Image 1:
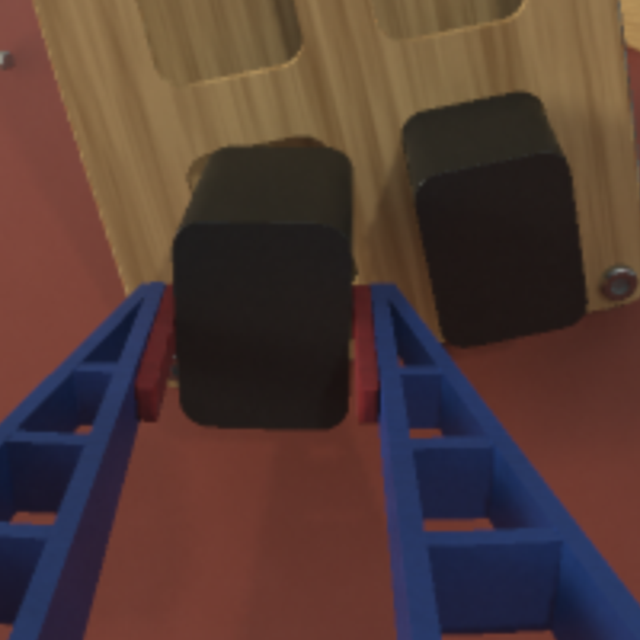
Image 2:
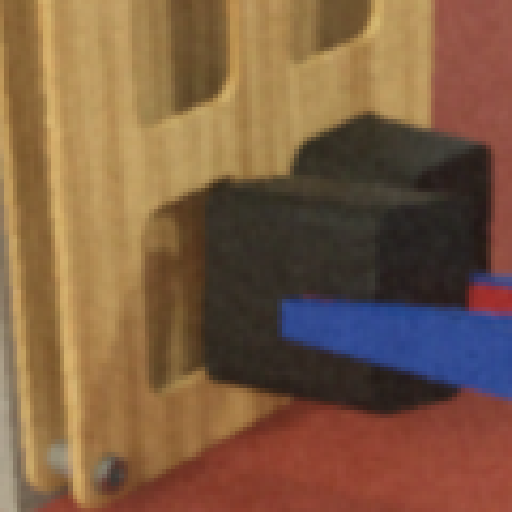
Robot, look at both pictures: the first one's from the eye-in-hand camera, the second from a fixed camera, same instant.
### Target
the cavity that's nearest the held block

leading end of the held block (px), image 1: [279, 238]
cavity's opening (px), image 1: [274, 228]
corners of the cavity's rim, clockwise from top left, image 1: [181, 158], [324, 130], [363, 293], [228, 318]
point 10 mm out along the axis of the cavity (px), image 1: [271, 259]
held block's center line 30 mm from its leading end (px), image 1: [263, 324]
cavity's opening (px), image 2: [195, 286]
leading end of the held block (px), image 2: [253, 278]
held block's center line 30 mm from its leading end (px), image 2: [412, 304]
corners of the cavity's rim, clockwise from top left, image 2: [139, 215], [242, 168], [247, 351], [149, 403]
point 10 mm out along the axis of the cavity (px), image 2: [246, 302]
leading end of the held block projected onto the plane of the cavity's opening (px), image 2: [203, 262]
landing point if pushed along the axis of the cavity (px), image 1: [281, 209]
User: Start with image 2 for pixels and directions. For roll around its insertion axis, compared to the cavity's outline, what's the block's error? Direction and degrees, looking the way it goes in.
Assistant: Clockwise 12.3°
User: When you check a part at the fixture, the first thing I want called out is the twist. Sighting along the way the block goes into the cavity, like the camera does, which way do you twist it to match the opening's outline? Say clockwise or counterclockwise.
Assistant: counterclockwise
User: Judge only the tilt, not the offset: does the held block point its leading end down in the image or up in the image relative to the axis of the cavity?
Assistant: down
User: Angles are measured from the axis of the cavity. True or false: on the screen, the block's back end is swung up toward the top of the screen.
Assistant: True
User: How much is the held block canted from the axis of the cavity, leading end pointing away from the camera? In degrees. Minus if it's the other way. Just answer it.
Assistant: +4.2
